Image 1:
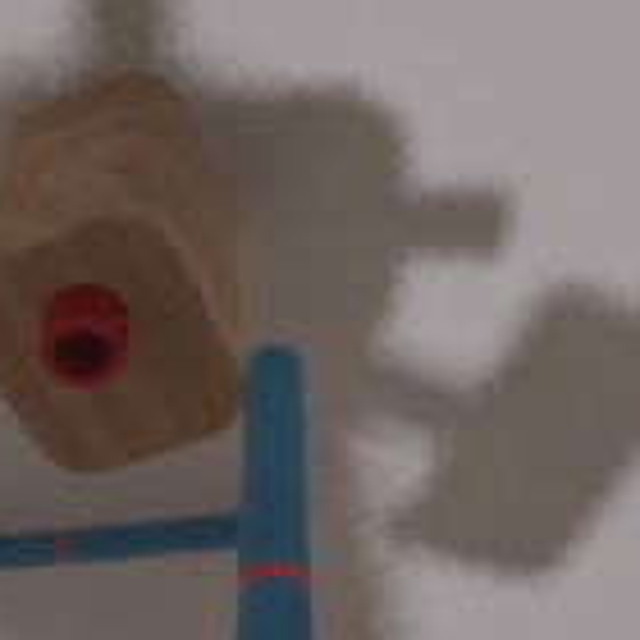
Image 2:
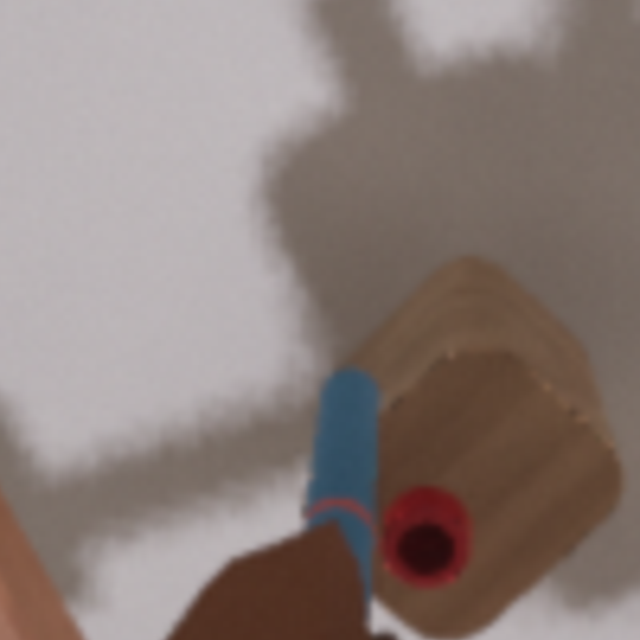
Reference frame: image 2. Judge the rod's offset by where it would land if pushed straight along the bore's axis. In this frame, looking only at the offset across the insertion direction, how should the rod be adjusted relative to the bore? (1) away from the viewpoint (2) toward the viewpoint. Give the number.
1
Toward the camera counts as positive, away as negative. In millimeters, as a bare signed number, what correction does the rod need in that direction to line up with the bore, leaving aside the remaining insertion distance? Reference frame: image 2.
-21.7
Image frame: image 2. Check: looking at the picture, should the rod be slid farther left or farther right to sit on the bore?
Farther right
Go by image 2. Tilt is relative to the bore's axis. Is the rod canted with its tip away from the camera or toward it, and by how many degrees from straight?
Tip toward the camera, 3°
